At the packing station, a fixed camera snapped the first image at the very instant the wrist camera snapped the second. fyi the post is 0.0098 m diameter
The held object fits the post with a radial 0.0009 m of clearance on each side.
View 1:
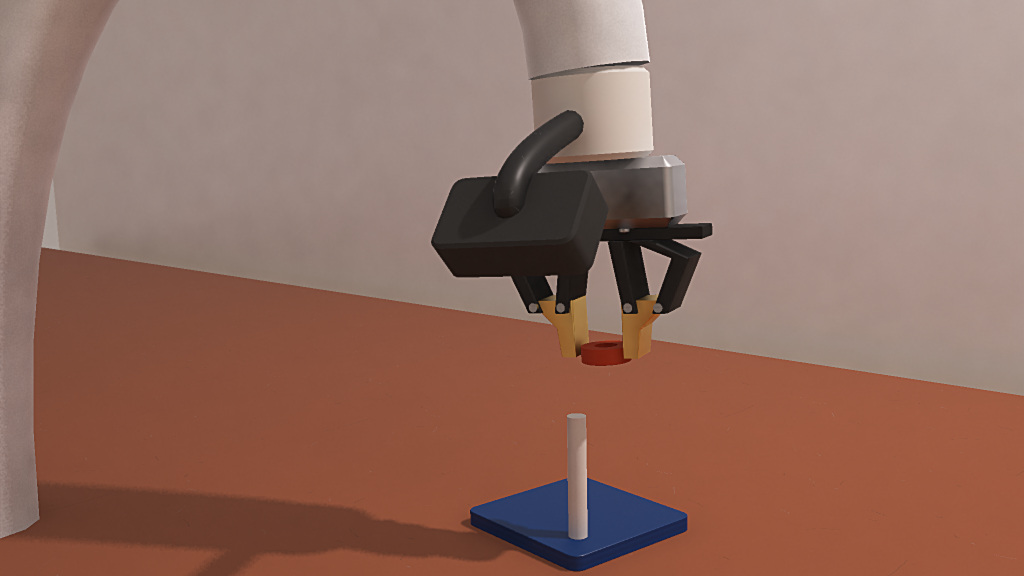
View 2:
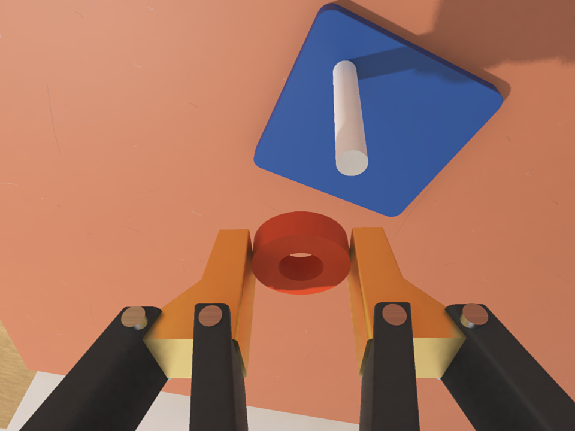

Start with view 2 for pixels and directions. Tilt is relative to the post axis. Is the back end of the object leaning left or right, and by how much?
Right, 3°
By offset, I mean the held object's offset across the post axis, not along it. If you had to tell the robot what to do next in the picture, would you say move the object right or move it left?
I'd say move it right.
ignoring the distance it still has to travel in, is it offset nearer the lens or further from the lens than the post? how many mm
further from the lens, 5 mm
